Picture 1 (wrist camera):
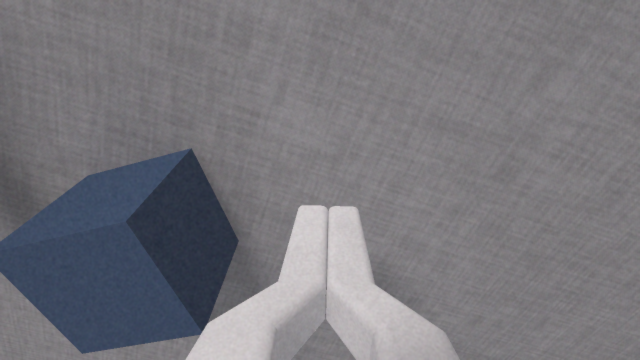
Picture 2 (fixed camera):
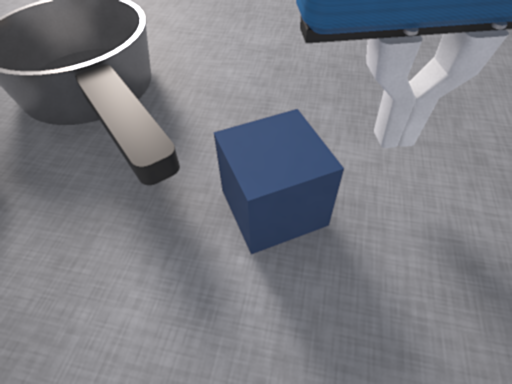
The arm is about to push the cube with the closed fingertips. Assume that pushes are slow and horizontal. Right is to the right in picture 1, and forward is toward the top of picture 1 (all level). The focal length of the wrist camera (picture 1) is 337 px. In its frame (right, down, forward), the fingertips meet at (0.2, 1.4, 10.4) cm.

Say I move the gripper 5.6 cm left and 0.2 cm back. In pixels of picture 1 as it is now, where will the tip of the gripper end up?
(150, 227)

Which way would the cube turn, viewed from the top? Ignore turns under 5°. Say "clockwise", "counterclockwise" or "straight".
counterclockwise

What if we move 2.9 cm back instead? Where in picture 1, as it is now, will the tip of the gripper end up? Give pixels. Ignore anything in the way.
(327, 291)
